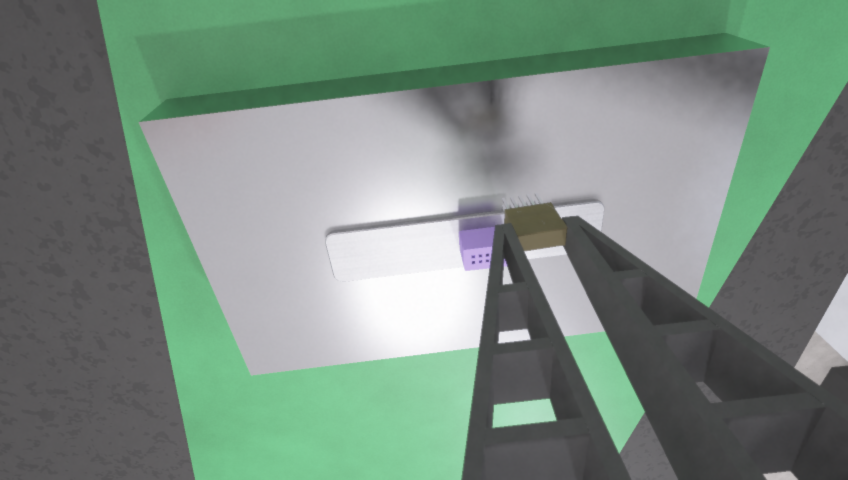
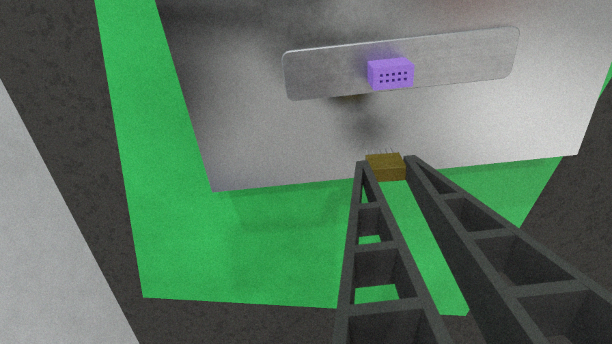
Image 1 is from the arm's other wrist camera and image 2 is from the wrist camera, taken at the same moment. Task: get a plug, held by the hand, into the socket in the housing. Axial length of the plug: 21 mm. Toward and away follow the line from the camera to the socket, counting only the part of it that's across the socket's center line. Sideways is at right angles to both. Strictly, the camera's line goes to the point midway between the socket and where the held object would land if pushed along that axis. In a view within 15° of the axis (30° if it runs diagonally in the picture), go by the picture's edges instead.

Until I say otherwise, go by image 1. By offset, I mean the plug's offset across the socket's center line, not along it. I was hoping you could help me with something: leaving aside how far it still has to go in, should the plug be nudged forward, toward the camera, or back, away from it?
back

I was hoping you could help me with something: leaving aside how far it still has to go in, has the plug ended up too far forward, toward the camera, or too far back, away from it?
forward

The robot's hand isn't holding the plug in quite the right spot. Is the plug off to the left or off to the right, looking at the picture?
It's off to the right.

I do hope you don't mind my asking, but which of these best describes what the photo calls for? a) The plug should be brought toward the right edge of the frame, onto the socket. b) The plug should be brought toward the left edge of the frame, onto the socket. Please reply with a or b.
b

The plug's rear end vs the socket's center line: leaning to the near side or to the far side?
Far side

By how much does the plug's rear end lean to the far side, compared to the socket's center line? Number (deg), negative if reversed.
5

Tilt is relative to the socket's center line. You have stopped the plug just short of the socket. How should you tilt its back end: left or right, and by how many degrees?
Left, 2°

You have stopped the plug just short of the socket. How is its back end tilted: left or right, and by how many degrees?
Right, 2°

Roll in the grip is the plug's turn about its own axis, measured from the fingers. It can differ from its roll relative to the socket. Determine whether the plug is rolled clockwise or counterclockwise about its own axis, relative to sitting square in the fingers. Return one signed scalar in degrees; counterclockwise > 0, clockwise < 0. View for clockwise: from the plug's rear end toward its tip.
0

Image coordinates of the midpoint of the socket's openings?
(487, 258)

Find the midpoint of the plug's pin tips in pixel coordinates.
(519, 199)

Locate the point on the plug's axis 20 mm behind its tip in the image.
(541, 239)

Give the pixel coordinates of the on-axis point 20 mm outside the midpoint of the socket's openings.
(499, 294)

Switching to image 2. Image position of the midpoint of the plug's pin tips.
(378, 152)

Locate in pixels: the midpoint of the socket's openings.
(393, 77)

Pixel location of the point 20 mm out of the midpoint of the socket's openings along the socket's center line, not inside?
(407, 92)

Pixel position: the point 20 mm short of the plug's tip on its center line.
(387, 174)

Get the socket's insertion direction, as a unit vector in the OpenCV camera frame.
[-0.04, -0.52, 0.85]

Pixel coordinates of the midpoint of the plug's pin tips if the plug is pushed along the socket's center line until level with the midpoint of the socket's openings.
(373, 140)

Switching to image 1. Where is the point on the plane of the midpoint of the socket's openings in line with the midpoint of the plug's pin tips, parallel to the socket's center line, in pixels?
(510, 183)

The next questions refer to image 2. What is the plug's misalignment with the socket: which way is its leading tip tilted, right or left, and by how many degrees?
Right, 4 degrees
